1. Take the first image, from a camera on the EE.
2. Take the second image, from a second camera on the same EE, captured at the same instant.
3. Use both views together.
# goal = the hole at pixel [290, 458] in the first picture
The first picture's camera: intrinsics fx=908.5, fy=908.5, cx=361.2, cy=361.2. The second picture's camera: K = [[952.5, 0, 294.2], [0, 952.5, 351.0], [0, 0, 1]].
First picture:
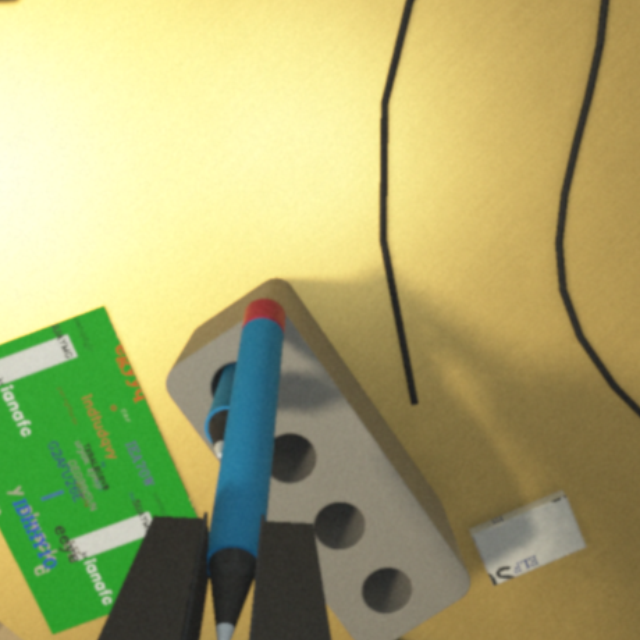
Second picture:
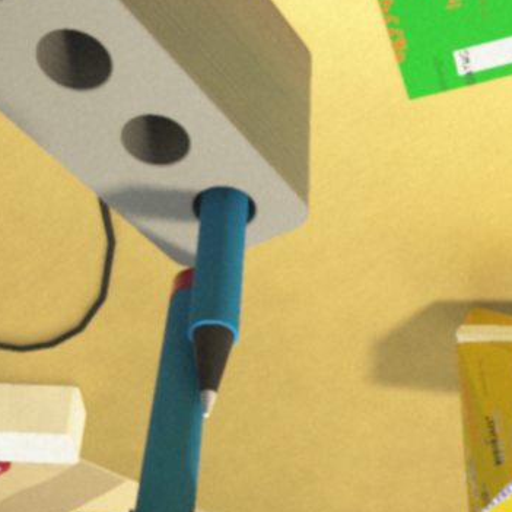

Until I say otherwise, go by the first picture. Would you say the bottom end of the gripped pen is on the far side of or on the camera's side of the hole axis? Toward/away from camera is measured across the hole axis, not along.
Camera's side

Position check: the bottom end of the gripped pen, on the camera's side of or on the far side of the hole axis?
Camera's side

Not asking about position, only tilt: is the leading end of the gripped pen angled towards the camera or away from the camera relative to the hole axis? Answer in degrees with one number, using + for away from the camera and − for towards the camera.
-21.4

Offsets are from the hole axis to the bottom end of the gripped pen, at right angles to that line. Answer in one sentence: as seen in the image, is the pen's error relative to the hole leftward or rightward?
Its error is leftward.

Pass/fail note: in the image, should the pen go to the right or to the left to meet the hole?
To the right
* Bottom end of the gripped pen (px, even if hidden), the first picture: [265, 313]
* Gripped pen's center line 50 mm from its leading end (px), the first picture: [246, 463]
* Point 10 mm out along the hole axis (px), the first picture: [289, 473]
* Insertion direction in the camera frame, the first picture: [-0.06, -0.23, 0.97]
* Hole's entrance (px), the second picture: [155, 141]
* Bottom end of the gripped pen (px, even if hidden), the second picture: [194, 284]
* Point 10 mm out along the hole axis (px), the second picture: [149, 182]
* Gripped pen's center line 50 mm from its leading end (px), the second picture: [173, 439]
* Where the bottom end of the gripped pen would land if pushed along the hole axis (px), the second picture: [195, 267]
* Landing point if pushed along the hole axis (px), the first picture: [266, 309]

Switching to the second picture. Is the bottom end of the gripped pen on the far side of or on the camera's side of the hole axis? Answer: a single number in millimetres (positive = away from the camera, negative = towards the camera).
34

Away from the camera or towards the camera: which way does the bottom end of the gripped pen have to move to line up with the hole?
Towards

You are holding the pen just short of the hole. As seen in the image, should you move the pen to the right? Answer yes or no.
No

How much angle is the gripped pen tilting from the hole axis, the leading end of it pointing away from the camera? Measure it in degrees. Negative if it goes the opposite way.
21.4

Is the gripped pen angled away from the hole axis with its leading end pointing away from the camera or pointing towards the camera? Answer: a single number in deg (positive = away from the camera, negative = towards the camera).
21.4
